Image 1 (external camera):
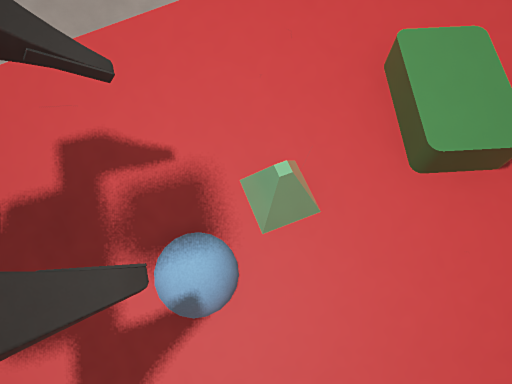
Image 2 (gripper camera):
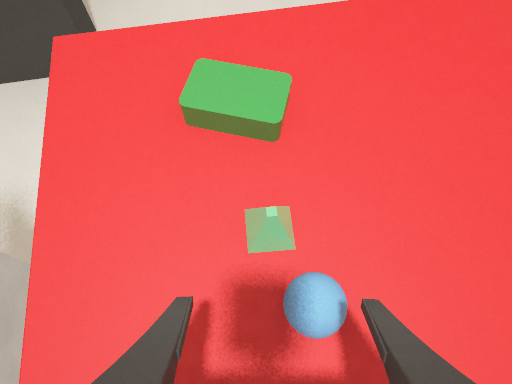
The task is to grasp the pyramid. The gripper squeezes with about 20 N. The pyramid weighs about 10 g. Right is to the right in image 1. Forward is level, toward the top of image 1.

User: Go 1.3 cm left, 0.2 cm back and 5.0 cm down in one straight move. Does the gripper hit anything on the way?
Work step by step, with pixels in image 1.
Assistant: Path of the gripper's tip: (126, 161) to (133, 219)
Height above the table: 6.4 cm to 1.3 cm
Nothing is in the way.
Answer: No
